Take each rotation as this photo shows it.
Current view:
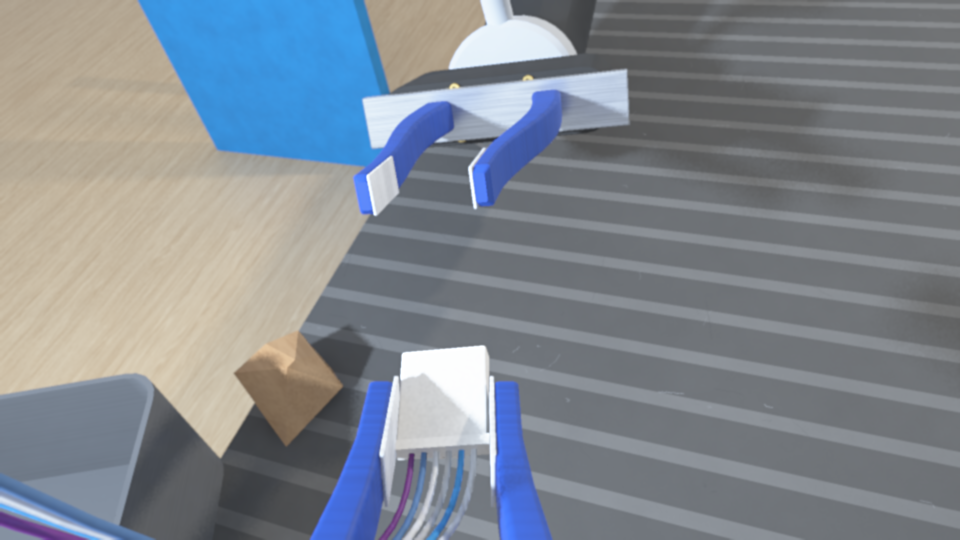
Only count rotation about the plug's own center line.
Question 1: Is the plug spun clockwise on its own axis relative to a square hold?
No
